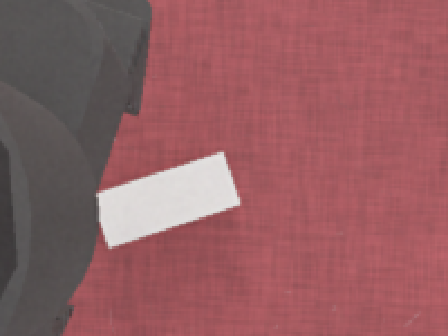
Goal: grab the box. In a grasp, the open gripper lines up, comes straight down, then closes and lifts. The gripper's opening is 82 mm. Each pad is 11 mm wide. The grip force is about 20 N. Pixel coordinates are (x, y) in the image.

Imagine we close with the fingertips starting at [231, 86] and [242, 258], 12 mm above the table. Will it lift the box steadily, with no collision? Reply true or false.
false
